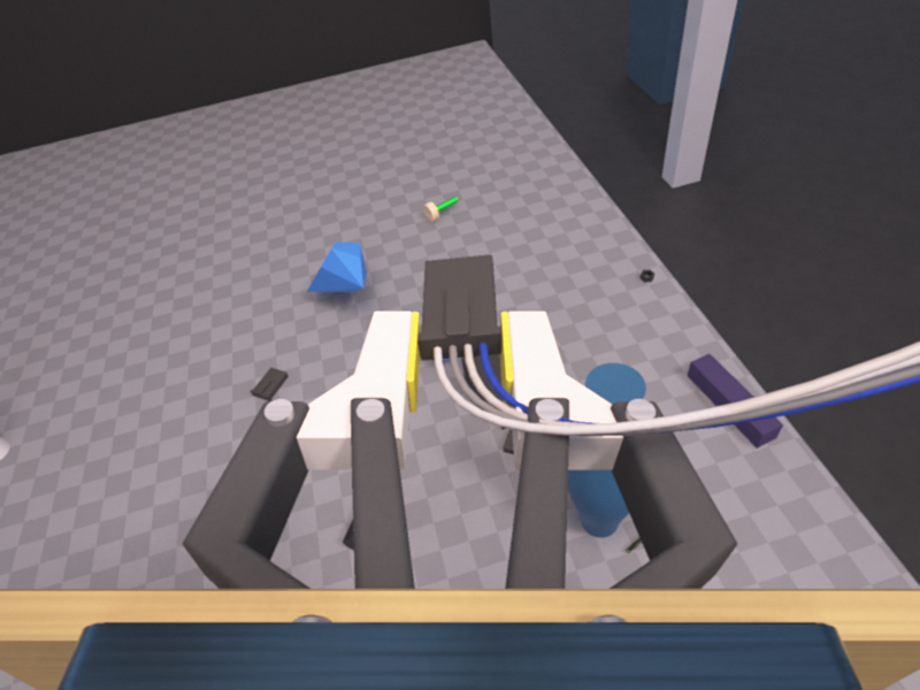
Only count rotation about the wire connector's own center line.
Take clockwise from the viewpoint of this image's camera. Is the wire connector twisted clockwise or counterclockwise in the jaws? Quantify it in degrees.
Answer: counterclockwise, 7.0 deg
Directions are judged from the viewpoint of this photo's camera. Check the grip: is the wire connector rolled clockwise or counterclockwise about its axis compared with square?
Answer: counterclockwise
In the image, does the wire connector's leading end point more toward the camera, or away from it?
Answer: away
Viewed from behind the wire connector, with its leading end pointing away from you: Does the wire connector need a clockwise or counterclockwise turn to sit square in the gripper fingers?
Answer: clockwise
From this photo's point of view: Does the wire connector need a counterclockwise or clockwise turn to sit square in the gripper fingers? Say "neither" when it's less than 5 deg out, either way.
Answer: clockwise
